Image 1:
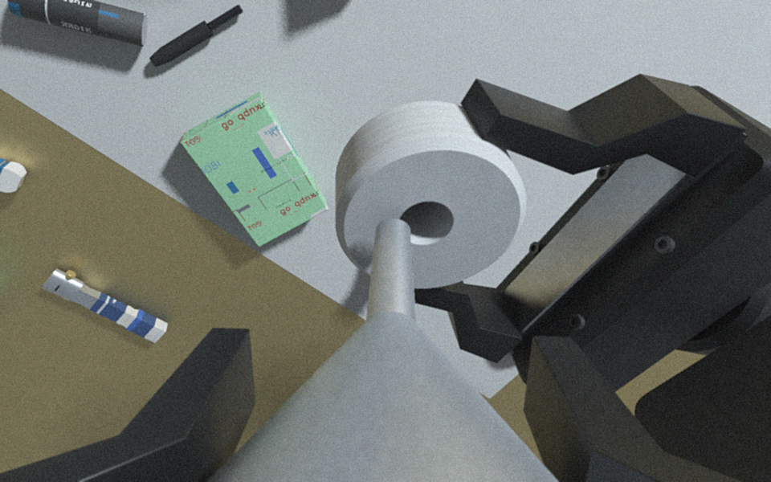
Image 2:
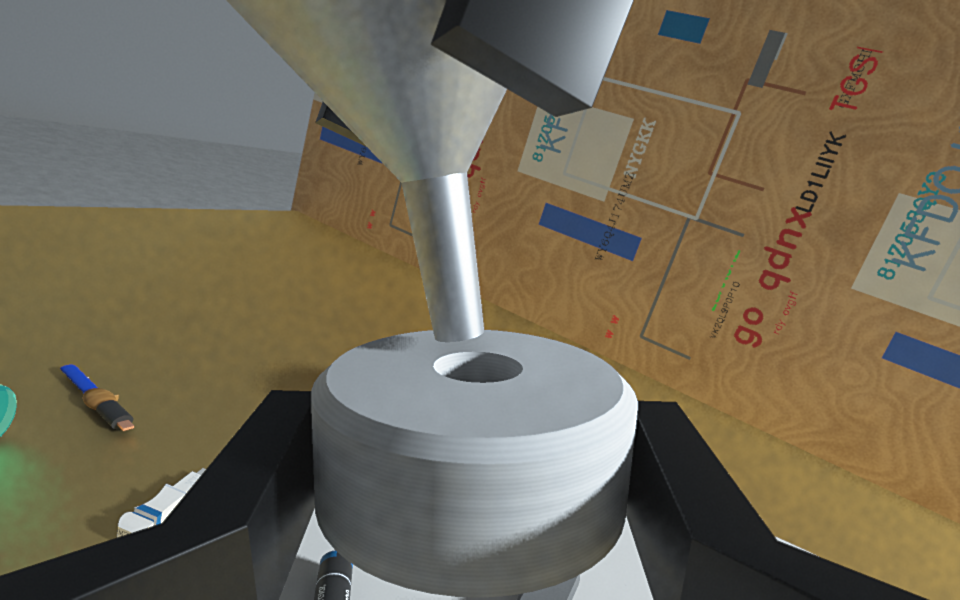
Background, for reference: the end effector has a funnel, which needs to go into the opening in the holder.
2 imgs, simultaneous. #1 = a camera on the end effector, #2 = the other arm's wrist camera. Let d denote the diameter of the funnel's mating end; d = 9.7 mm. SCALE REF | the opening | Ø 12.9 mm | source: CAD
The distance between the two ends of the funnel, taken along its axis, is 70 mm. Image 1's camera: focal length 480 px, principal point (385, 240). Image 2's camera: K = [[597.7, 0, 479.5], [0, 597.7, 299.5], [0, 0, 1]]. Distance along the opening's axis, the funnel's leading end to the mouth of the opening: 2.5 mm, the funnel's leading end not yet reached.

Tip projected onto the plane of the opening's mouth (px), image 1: (392, 223)
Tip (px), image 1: (393, 230)
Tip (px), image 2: (459, 334)
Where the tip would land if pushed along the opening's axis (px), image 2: (459, 349)

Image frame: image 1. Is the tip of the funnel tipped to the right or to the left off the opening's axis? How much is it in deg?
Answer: Right, 7°

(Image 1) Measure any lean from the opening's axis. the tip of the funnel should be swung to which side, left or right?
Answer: left
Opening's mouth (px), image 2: (478, 366)

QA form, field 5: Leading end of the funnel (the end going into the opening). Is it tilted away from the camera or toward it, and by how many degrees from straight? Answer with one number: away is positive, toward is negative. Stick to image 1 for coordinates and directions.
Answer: -8°

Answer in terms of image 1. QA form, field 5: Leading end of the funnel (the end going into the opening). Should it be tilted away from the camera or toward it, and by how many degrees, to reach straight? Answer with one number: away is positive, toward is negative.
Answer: 8°
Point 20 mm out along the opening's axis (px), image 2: (483, 228)
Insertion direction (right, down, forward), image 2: [-0.04, 0.97, 0.24]
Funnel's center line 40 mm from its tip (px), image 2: (415, 64)
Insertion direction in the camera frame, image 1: [-0.08, -0.66, 0.75]
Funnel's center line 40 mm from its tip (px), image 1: (388, 406)
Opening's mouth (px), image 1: (426, 223)

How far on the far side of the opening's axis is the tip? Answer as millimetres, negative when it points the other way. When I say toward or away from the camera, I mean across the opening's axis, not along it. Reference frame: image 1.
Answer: -2
